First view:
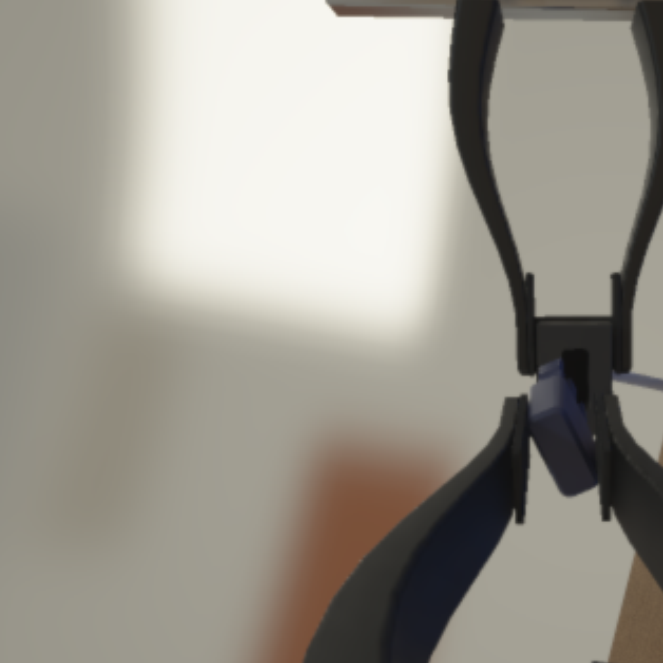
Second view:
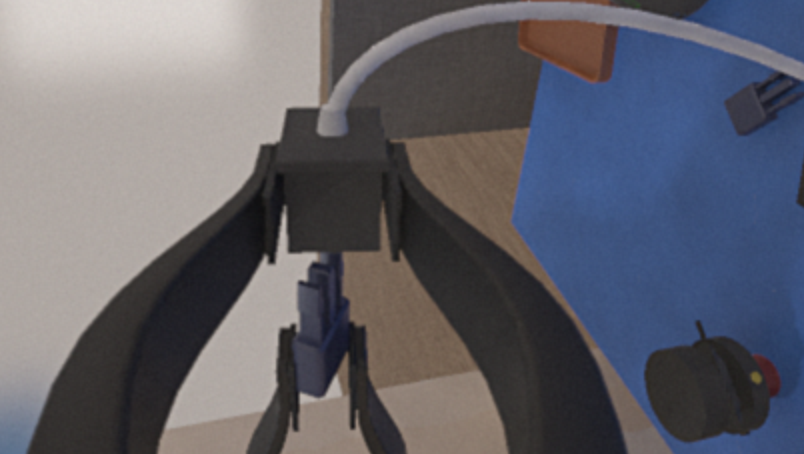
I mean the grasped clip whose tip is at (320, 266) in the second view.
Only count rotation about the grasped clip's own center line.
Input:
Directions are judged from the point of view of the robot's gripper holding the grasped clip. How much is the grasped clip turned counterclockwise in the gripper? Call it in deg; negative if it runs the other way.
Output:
24
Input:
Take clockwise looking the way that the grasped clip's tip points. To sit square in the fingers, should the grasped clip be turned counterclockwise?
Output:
no
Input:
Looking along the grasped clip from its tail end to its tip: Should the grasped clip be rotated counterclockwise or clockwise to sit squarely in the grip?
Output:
clockwise
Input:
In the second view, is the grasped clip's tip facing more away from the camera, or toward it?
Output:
toward
